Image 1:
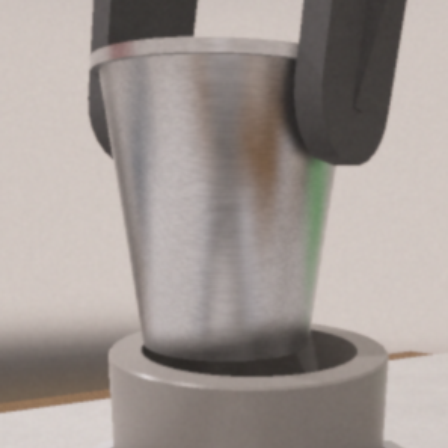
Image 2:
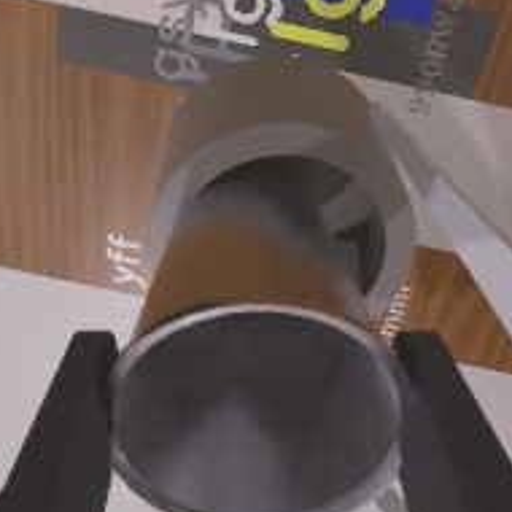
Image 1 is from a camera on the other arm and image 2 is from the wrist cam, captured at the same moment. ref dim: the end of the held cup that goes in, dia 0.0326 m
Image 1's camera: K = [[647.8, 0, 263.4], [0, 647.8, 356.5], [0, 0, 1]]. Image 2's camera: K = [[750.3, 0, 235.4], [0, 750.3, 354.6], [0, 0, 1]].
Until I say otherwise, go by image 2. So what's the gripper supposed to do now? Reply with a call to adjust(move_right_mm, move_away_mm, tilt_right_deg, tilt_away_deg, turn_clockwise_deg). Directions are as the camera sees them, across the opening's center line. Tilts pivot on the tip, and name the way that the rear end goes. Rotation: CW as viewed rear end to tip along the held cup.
adjust(6.0, 0.5, 0, 0, 0)
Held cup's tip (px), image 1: (226, 339)
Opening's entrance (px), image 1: (249, 346)
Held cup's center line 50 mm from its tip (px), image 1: (226, 68)
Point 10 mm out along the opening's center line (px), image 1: (250, 295)
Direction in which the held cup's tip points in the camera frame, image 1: [-0.01, 0.97, 0.26]
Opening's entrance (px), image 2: (281, 253)
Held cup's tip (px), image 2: (251, 254)
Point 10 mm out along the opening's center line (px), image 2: (283, 281)
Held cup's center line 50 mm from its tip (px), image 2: (256, 434)
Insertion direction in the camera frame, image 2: [0.00, -0.63, 0.77]
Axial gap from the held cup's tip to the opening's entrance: 0.3 mm
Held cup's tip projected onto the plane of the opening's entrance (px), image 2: (251, 253)
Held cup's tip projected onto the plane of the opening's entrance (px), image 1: (226, 341)

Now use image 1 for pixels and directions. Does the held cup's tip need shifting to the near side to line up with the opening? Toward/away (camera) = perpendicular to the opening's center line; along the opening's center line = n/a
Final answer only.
Yes

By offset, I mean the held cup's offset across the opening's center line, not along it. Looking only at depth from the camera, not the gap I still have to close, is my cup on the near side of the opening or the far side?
It's on the far side.
